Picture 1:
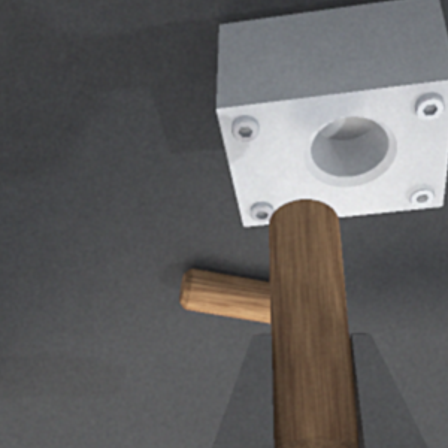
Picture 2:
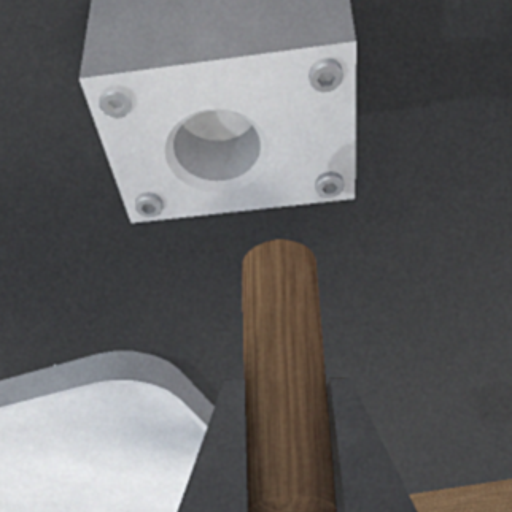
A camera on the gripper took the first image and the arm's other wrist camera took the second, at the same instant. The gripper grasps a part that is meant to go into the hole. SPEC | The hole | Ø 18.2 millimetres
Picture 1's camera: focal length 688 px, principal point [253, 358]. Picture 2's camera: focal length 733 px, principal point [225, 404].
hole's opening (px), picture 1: [350, 153]
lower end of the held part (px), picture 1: [303, 216]
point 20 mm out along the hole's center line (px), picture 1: [357, 218]
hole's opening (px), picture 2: [217, 153]
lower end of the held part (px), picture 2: [278, 257]
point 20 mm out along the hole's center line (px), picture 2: [216, 224]
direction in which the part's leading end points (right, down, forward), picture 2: [0.00, -0.87, 0.50]
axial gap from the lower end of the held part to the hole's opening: 23.9 mm
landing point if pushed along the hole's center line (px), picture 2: [274, 172]
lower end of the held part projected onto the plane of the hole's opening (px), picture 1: [299, 136]
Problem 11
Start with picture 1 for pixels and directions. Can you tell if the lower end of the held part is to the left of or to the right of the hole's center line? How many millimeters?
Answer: 11.2 mm left
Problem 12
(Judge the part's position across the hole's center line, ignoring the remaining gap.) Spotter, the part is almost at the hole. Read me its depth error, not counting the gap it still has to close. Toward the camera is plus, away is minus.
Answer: +6.8 mm
